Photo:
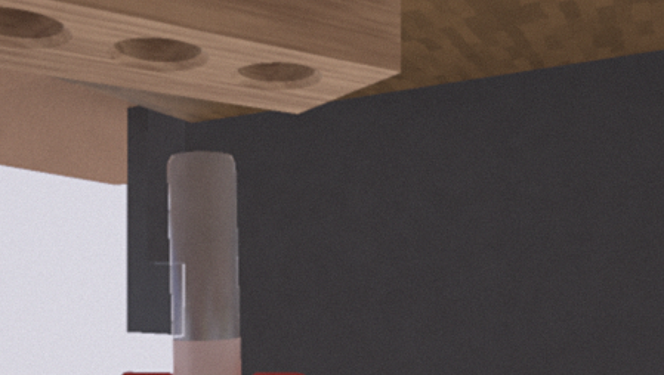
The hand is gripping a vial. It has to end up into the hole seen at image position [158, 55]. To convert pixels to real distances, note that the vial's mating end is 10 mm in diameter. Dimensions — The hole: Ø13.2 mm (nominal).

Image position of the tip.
[201, 157]
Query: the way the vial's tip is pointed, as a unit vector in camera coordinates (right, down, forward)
[-0.03, -1.00, -0.01]
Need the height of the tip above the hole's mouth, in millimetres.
16
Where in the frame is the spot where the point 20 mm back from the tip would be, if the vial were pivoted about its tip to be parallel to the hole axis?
[201, 291]
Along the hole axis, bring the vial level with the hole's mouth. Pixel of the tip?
[201, 48]
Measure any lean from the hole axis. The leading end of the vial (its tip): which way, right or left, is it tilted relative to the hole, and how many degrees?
Left, 1.7°
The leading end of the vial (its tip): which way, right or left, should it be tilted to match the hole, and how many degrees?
Right, 1.7°
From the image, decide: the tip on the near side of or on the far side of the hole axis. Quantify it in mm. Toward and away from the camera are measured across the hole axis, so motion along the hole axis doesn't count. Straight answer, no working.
4 mm to the near side
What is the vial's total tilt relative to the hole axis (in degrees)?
1.7
